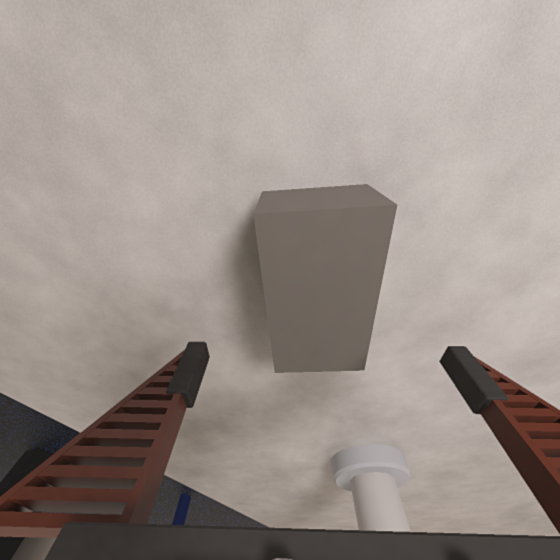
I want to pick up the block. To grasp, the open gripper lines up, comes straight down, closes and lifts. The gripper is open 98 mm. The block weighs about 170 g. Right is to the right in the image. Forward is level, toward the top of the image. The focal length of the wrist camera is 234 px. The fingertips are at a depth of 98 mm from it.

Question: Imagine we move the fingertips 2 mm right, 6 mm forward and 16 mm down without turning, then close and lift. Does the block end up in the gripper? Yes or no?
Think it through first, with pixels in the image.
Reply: Open fingertips: (221, 313) and (431, 316)
Their height above the table: 41 mm
Way in: clear.
Between the pads: nothing. They close 4 mm short of it.
Answer: No

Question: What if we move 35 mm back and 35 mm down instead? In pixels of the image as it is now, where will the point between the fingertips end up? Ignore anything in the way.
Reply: (310, 343)

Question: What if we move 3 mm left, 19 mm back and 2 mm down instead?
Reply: (313, 374)
